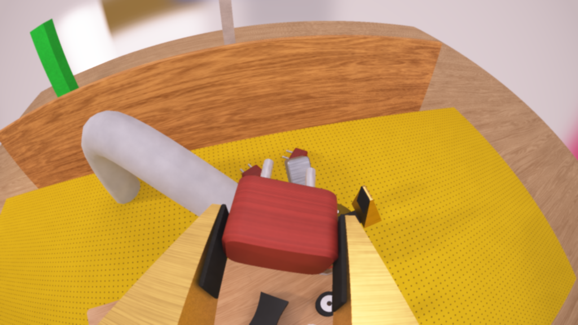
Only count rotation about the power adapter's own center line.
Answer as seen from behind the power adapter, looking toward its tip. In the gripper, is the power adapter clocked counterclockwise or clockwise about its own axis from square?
clockwise
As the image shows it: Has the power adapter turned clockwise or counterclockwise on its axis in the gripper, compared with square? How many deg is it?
clockwise, 11°
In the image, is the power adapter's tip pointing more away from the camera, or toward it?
away
